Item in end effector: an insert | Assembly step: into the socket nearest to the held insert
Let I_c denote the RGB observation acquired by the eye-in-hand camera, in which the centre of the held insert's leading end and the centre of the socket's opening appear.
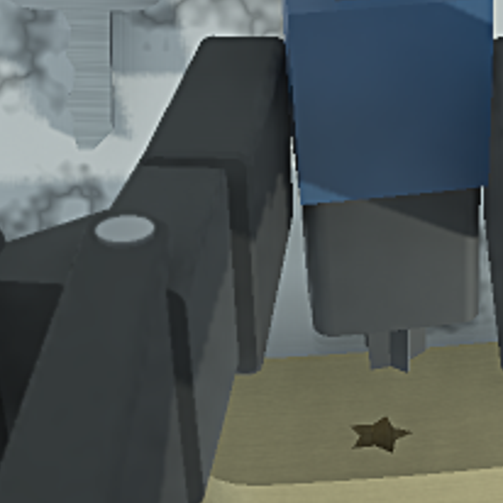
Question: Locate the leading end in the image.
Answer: (393, 355)

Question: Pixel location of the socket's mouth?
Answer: (378, 435)

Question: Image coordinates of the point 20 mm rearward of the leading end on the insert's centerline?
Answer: (389, 233)

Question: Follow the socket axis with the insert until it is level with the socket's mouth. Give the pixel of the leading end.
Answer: (396, 440)

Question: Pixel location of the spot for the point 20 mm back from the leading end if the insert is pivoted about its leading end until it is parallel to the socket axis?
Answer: (389, 221)

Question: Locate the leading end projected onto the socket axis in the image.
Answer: (375, 350)

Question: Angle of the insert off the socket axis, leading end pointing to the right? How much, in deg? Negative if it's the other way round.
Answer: 0.2

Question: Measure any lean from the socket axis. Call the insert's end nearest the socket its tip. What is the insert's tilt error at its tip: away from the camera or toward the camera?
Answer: The tip is off by 8.6° away from the camera.

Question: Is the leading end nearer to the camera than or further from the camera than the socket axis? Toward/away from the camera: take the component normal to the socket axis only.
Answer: Nearer

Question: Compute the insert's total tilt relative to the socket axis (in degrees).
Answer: 8.6

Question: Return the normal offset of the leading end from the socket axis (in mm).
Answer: 2.7
